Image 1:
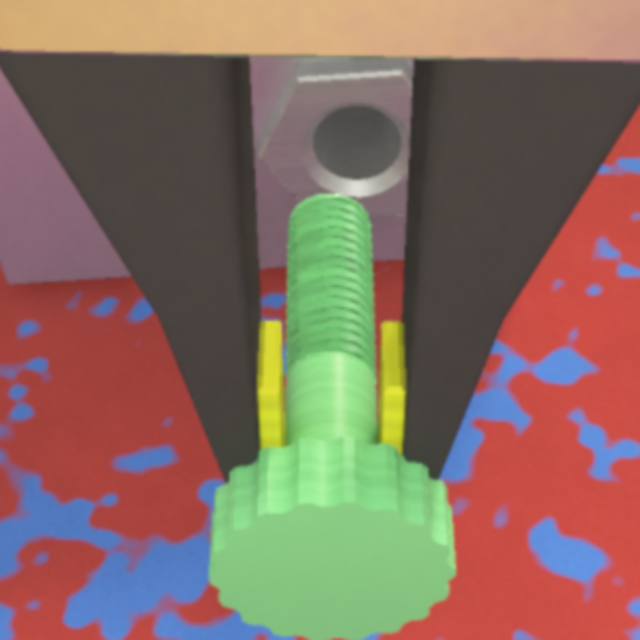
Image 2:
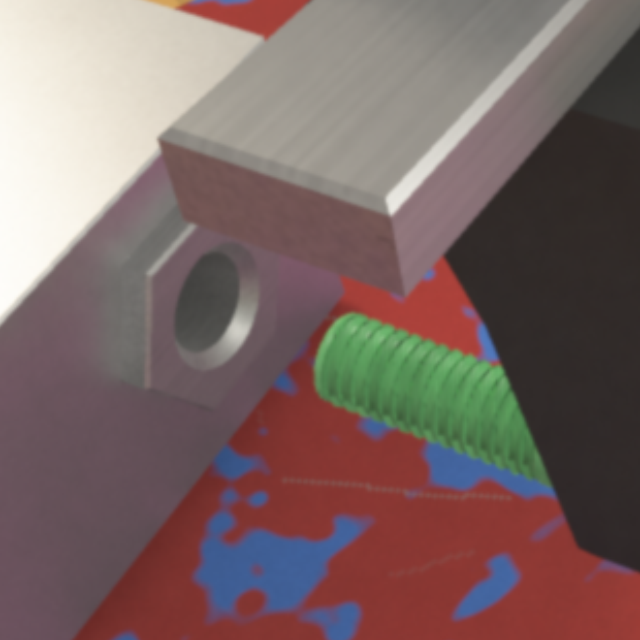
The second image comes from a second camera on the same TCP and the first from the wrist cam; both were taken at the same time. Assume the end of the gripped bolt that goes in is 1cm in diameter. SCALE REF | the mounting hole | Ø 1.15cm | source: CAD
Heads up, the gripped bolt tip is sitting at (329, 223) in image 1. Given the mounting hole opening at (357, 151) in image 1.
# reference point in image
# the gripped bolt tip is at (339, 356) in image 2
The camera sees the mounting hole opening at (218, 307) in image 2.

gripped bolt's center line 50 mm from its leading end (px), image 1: (332, 569)
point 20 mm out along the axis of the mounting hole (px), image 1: (358, 254)
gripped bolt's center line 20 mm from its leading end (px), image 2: (510, 421)
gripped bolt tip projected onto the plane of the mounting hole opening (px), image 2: (190, 302)
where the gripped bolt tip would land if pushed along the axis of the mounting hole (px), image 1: (329, 127)
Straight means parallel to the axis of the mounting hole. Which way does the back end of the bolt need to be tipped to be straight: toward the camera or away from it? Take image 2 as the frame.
The back end needs to be tipped toward the camera.
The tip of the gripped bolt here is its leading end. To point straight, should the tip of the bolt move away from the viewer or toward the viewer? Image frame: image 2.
away
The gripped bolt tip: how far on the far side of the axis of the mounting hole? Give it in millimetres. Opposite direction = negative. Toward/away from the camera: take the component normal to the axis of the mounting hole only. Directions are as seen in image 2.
-5
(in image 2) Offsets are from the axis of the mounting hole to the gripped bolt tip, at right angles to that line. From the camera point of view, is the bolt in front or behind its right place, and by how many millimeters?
In front, 5 mm
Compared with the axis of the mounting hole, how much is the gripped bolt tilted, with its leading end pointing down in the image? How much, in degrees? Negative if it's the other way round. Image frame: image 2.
-1
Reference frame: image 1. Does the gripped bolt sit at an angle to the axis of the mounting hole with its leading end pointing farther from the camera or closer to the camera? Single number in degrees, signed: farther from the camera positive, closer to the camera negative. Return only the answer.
-2
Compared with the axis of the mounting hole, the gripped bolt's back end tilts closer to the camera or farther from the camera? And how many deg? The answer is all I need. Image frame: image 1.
farther, 2°
